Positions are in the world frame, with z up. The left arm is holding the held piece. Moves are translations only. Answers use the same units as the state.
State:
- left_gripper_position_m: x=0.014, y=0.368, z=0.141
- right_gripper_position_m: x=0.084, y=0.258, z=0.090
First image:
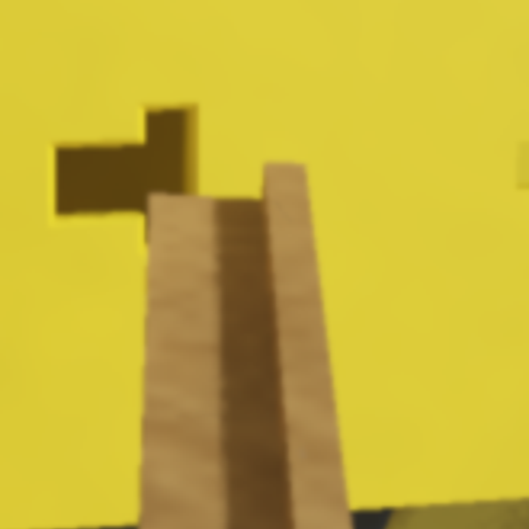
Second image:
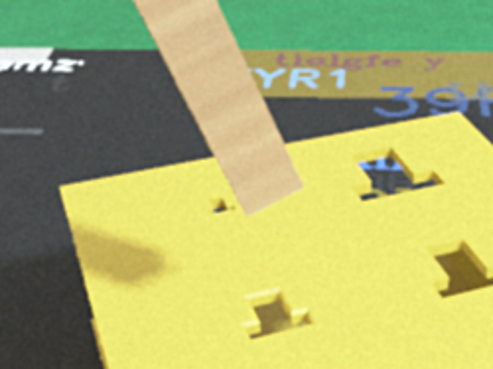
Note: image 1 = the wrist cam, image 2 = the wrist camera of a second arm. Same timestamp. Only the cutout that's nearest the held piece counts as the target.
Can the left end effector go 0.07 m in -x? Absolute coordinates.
x=-0.056, y=0.368, z=0.141
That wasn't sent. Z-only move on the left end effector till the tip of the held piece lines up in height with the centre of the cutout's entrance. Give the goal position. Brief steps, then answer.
Now at x=0.014, y=0.368, z=0.141
Move by x=0.000, y=0.000, z=-0.029
x: 0.014 + 0.000 = 0.014
y: 0.368 + 0.000 = 0.368
z: 0.141 - 0.029 = 0.112
So: x=0.014, y=0.368, z=0.112
